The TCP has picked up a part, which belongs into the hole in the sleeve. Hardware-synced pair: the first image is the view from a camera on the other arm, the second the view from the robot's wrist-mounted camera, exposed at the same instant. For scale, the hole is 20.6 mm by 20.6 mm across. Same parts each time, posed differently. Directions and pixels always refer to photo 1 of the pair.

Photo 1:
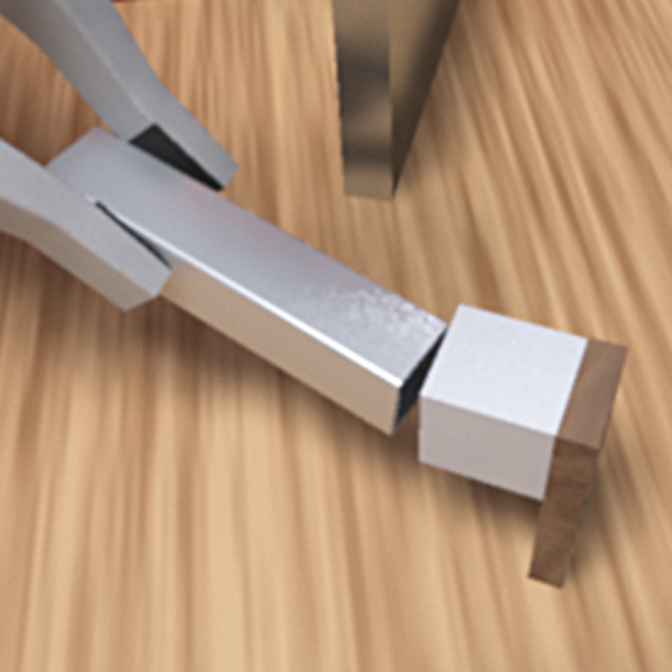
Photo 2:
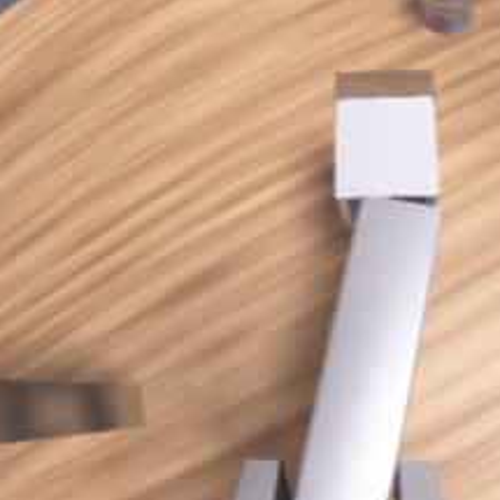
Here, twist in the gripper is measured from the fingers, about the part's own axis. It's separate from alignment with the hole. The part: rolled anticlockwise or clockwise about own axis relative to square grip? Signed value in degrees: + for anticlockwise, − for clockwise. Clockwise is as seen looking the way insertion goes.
2

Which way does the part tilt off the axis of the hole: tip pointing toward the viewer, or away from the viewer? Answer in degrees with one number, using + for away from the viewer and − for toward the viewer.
-2

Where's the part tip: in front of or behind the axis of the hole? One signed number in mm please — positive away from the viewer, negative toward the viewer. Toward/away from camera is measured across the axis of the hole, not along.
-5.8

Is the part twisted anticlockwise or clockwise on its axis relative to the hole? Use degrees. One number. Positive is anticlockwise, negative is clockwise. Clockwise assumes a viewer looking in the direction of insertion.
0
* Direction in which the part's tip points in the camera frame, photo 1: [0.82, 0.48, -0.30]

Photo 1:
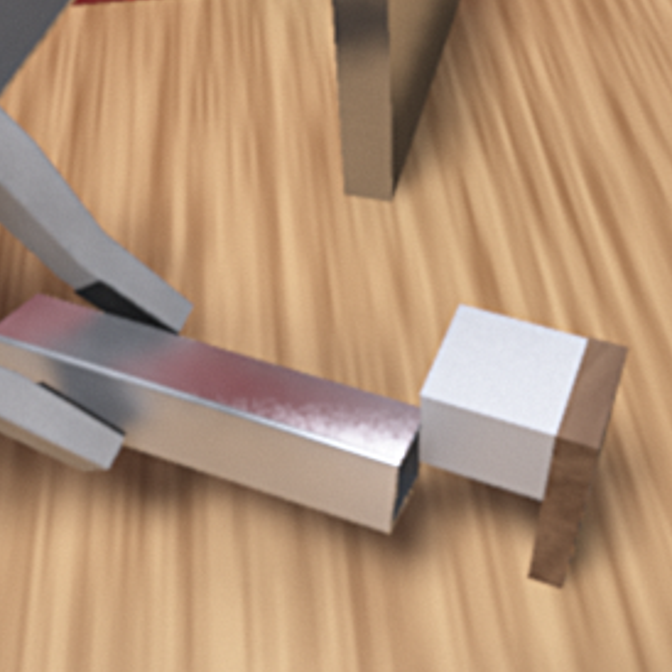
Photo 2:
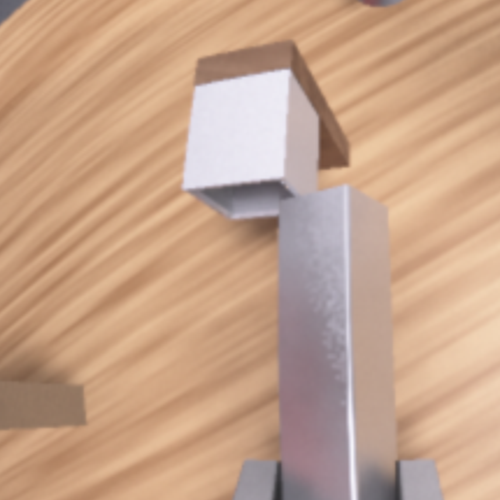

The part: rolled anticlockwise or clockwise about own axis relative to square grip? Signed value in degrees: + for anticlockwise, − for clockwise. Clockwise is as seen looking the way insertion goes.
29

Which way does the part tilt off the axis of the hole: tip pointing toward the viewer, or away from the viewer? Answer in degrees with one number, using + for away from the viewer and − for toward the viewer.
0

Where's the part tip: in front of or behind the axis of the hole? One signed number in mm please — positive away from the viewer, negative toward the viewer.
-3.6

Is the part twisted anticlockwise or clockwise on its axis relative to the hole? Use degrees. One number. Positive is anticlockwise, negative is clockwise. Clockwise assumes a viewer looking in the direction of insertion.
19
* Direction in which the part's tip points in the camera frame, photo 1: [0.93, 0.26, -0.26]

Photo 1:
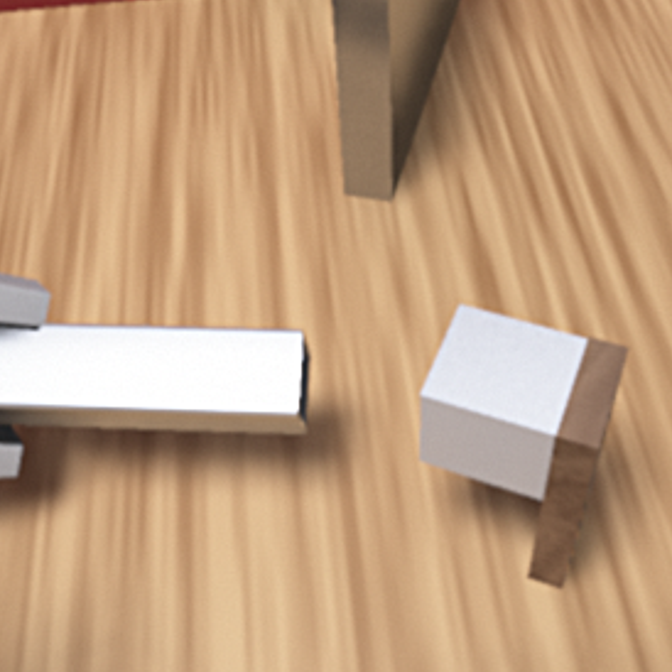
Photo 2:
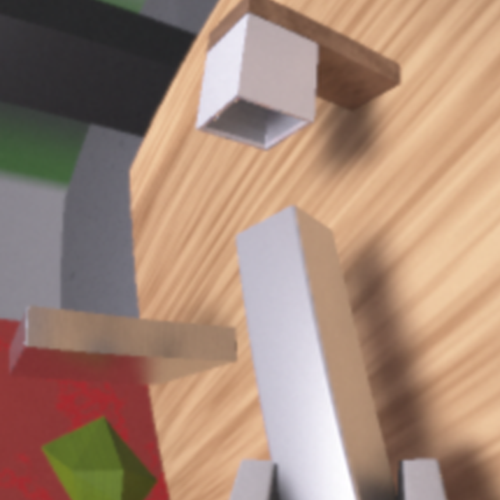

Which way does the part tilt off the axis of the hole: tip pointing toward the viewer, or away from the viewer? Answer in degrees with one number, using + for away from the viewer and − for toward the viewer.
10

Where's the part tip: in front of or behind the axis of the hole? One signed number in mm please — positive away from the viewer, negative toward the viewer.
6.5

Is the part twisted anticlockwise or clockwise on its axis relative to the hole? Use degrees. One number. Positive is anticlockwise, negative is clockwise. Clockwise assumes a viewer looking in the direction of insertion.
-21
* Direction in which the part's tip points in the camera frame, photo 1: [1.00, 0.02, -0.08]
